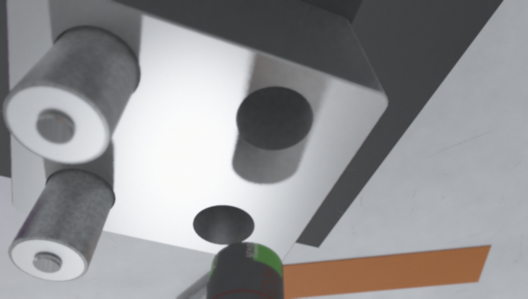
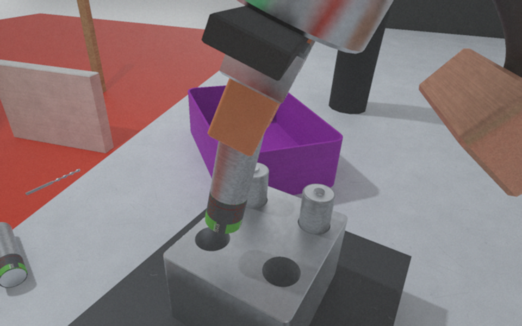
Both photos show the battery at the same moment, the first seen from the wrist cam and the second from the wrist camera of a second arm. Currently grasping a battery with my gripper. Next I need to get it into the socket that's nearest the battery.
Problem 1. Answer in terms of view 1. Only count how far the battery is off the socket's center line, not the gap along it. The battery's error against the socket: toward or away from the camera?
Toward
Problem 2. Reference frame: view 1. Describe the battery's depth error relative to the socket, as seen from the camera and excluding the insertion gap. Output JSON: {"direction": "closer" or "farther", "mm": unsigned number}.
{"direction": "closer", "mm": 8.8}
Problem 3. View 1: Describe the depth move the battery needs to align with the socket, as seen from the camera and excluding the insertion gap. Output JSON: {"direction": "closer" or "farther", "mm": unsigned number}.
{"direction": "farther", "mm": 8.8}
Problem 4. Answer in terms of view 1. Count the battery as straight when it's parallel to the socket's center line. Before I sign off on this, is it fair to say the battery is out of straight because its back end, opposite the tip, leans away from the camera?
No
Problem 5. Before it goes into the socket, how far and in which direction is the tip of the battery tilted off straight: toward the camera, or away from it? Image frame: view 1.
9° away from the camera
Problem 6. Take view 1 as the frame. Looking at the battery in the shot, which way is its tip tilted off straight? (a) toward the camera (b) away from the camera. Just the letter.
b
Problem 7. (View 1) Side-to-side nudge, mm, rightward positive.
-7.2 mm
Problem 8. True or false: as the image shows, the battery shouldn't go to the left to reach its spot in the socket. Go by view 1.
False
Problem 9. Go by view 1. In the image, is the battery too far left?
No
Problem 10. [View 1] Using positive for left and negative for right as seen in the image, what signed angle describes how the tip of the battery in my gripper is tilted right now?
-2°
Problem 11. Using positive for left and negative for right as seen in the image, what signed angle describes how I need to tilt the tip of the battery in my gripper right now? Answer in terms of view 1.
2°
